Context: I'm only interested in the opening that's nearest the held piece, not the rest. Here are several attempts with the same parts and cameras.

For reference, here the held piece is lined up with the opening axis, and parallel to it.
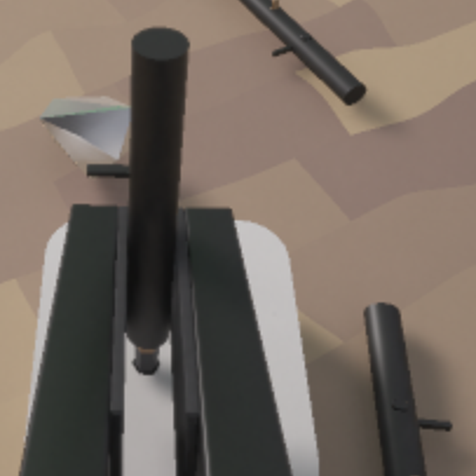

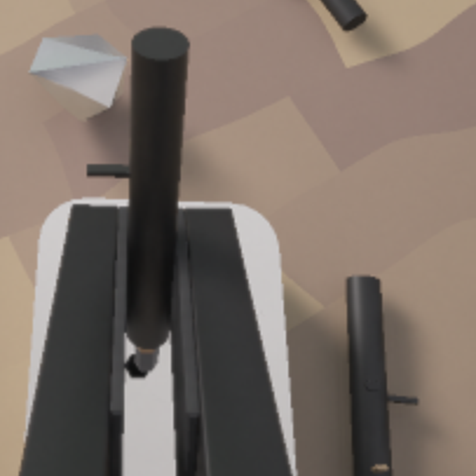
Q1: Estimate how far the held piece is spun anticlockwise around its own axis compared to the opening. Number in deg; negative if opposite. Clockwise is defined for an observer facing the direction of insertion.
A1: -1
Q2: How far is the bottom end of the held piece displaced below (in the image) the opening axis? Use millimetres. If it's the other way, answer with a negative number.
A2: 1.2
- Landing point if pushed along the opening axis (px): x=143, y=373

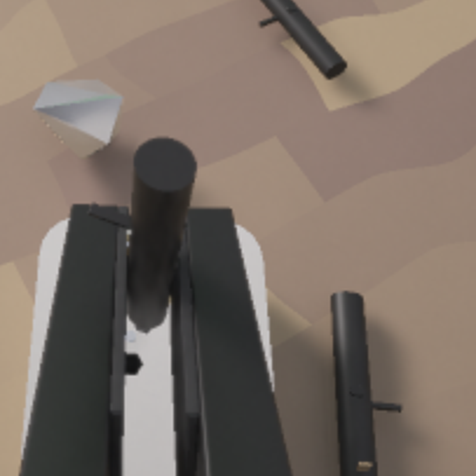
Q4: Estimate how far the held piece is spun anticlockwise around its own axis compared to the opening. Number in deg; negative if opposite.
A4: -19
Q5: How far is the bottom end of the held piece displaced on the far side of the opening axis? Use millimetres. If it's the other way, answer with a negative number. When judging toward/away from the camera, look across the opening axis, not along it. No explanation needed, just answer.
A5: 0.6
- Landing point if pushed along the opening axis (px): x=141, y=361
